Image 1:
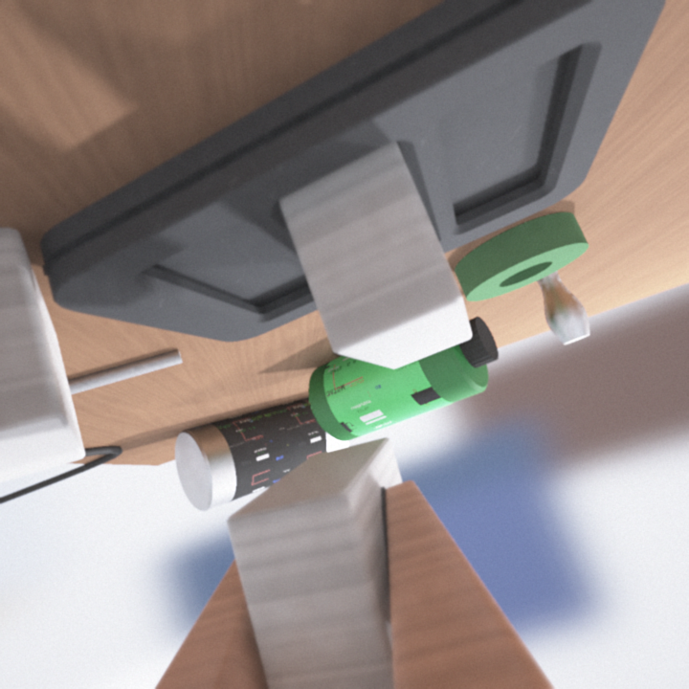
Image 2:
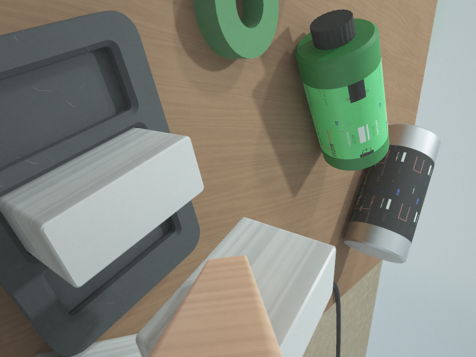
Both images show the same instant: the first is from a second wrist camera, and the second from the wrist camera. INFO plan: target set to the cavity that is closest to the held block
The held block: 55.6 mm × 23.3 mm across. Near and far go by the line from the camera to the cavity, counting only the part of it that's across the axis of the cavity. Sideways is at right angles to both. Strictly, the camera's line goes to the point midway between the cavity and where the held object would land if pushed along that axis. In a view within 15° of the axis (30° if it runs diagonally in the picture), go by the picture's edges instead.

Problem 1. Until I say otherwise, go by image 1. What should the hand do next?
Tilt the held block's tail end 3 degrees right and 7 degrees closer to the camera, pivoting on its leading end. Move the held block 1 mm left. Then guide it straight in.

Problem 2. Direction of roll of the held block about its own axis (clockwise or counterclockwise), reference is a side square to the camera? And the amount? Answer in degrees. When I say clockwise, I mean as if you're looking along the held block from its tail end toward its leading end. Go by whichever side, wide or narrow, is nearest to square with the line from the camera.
Counterclockwise, 18 degrees
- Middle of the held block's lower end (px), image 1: [324, 468]
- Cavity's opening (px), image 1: [255, 285]
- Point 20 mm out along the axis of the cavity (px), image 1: [281, 361]
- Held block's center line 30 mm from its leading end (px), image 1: [360, 601]
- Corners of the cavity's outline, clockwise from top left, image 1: [137, 279], [242, 225], [334, 289], [263, 321]
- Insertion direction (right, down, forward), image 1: [-0.34, -0.92, 0.19]
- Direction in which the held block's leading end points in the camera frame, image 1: [-0.27, -0.96, 0.07]
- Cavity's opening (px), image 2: [122, 250]
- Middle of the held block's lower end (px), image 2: [203, 290]
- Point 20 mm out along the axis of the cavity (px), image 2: [153, 266]
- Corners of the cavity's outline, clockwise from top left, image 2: [44, 275], [164, 190], [179, 231], [74, 320]
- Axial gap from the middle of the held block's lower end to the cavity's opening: 47 mm
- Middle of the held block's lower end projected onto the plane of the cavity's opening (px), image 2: [122, 246]
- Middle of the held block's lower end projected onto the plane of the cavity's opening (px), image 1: [261, 283]
